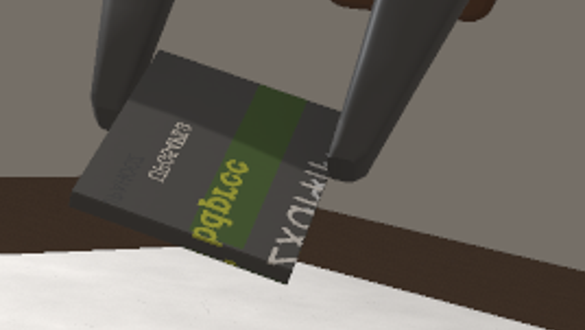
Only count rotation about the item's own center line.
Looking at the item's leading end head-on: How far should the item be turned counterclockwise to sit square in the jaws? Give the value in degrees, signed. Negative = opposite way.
9
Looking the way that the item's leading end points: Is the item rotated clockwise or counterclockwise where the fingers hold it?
counterclockwise
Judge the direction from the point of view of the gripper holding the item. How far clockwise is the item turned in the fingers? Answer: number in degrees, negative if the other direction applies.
-9
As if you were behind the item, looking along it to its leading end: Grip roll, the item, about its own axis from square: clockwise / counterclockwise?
counterclockwise
